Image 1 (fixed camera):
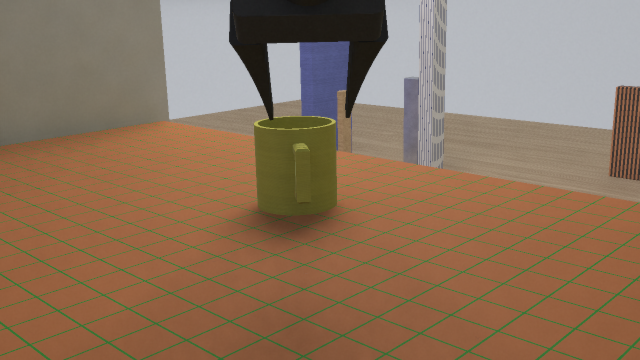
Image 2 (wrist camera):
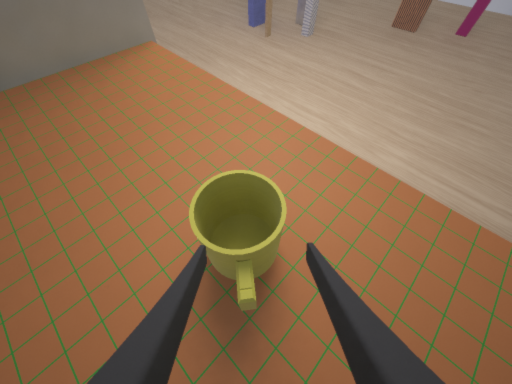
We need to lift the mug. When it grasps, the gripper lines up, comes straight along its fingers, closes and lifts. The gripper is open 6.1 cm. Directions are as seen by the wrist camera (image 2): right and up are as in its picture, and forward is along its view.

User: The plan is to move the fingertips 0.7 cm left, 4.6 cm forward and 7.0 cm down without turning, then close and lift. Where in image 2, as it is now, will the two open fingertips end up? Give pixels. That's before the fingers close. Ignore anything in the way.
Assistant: [210, 321] and [284, 319]

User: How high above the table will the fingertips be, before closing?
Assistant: 1.4 cm

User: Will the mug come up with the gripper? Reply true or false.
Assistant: false

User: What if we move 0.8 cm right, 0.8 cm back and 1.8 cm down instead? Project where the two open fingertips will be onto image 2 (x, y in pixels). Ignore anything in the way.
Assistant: [217, 289] and [324, 286]

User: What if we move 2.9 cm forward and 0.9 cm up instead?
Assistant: [215, 230] and [297, 228]

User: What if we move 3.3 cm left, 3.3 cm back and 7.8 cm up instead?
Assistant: [116, 103] and [250, 101]

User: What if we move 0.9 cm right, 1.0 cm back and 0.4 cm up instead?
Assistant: [218, 252] and [325, 249]
